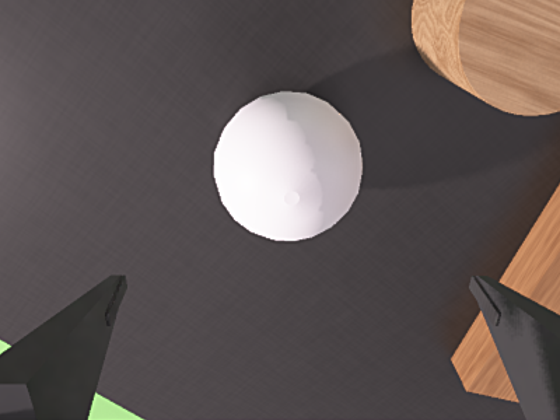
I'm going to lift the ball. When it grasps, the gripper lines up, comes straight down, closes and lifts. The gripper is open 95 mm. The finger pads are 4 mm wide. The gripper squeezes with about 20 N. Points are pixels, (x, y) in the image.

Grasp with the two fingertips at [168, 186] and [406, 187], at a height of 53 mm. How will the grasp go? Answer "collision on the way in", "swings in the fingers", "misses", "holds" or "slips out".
slips out
